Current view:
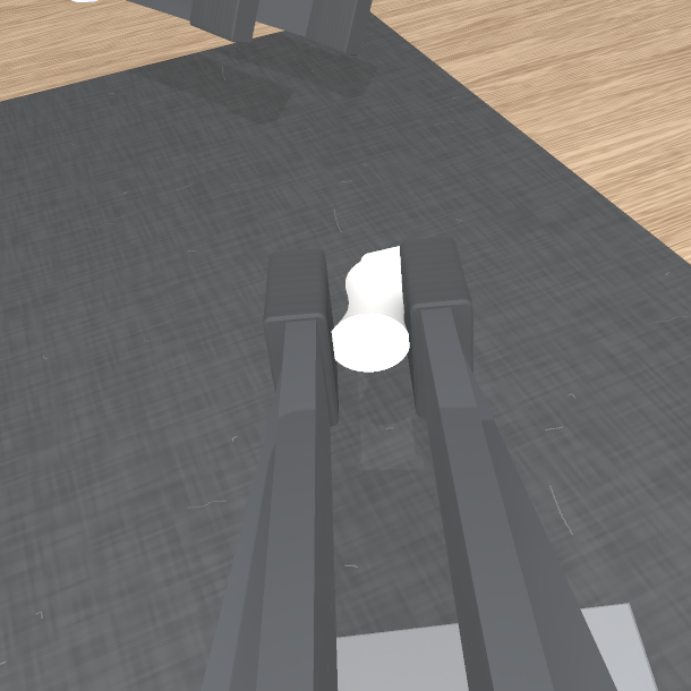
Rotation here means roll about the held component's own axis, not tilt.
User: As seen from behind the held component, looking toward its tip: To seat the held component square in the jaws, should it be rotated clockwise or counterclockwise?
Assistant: clockwise
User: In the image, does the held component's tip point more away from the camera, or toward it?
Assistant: away
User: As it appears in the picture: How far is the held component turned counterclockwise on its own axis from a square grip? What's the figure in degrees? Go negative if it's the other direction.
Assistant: 14
